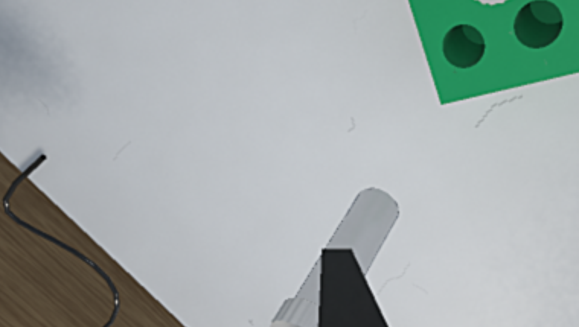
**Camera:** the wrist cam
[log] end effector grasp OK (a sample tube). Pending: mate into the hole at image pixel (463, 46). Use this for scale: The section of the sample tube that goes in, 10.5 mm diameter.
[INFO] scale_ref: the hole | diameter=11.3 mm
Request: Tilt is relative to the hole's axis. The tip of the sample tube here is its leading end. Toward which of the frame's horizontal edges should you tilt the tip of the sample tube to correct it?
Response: Toward the bottom edge
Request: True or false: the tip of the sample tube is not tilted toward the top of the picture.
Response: False
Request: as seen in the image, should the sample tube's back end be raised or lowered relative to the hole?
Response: it should be raised.
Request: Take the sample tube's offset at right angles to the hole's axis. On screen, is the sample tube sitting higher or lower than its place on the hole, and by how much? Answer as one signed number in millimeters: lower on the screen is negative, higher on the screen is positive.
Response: -14.9 mm
